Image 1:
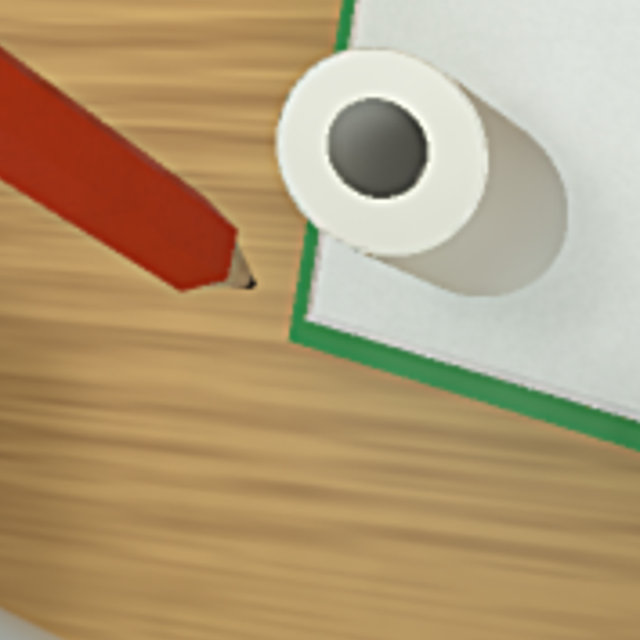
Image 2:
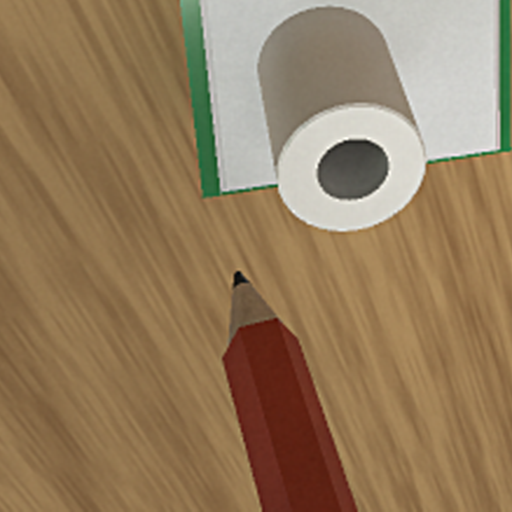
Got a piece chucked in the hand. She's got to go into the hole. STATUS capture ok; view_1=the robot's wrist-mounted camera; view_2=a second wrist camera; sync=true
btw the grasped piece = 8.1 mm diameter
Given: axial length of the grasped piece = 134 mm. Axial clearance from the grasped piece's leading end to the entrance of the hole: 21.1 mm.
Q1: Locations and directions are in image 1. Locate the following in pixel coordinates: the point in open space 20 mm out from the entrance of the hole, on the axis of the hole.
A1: (305, 106)

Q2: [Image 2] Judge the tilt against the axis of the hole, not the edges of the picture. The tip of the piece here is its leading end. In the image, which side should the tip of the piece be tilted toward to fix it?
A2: Right

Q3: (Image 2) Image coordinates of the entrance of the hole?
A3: (353, 169)

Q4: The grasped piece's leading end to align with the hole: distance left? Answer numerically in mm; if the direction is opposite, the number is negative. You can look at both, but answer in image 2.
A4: -15.9

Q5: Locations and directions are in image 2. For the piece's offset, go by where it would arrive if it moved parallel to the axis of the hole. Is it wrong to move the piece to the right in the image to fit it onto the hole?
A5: No

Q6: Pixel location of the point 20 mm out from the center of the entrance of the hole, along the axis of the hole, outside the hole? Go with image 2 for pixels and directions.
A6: (377, 256)

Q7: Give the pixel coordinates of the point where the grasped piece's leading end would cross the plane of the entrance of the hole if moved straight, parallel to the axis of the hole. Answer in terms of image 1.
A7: (333, 313)

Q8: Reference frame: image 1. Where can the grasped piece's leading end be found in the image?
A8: (251, 283)

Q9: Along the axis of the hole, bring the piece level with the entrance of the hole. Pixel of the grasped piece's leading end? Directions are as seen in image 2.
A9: (226, 177)

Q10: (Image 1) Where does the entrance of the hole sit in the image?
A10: (376, 147)

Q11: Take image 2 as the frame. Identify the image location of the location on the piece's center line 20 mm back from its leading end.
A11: (271, 384)

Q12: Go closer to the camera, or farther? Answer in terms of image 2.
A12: Farther.

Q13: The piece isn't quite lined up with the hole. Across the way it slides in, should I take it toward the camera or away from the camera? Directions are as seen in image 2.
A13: away

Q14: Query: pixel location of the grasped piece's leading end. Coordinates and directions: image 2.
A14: (237, 273)
